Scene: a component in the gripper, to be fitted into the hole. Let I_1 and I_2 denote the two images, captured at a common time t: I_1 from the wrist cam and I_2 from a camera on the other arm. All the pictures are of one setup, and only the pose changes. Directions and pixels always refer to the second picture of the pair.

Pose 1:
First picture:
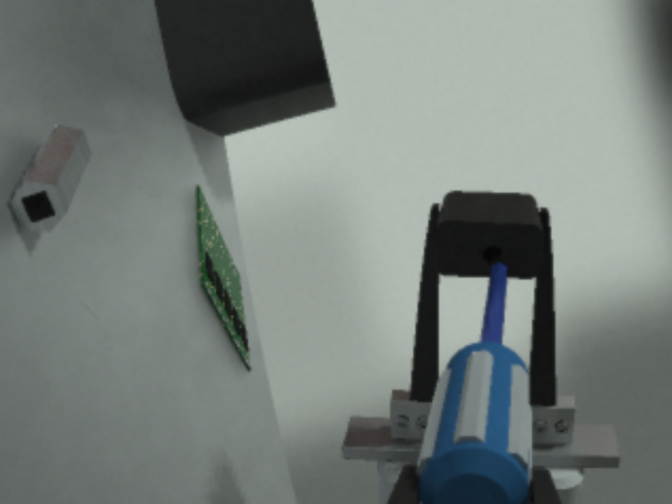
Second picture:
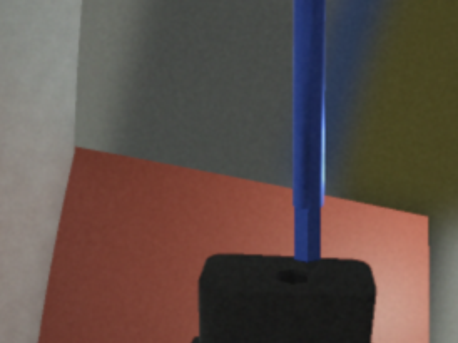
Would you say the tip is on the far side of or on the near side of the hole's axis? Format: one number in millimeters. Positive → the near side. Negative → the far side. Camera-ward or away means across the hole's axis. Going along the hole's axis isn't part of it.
3.2
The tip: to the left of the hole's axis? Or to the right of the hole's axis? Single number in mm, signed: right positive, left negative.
2.3
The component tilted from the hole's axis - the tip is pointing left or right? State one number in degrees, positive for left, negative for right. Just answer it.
-3
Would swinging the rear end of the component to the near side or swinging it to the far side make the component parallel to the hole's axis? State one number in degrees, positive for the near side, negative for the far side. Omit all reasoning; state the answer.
1
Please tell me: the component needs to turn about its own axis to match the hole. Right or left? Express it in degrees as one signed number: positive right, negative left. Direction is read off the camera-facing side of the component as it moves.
0
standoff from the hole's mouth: 5.2 mm

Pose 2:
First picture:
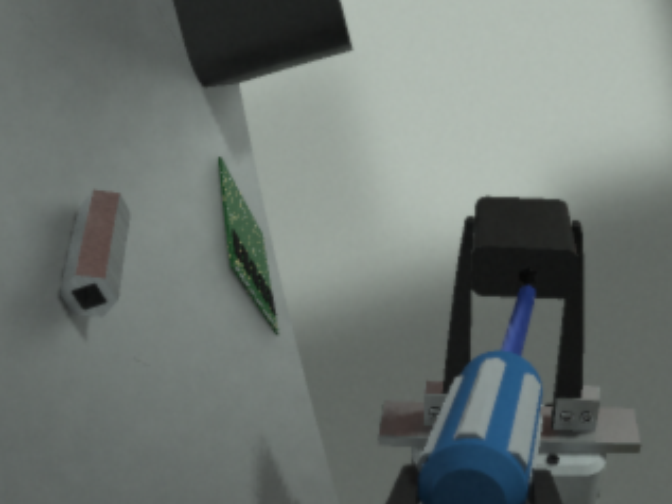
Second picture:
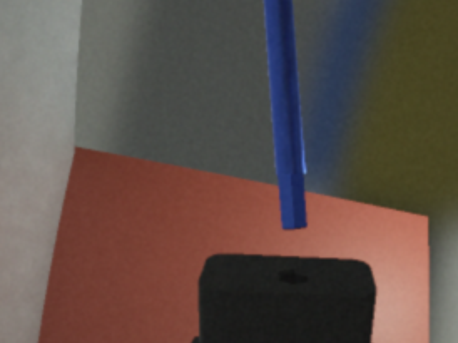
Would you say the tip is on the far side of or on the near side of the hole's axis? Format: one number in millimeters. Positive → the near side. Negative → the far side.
0.0
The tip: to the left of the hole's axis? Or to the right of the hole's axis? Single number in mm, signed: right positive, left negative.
-0.2
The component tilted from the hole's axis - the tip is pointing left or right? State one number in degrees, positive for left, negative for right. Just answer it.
-7
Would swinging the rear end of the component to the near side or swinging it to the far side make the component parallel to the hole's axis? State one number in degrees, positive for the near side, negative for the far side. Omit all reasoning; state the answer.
14
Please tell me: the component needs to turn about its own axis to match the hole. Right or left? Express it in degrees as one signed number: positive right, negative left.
0
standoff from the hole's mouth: 9.7 mm
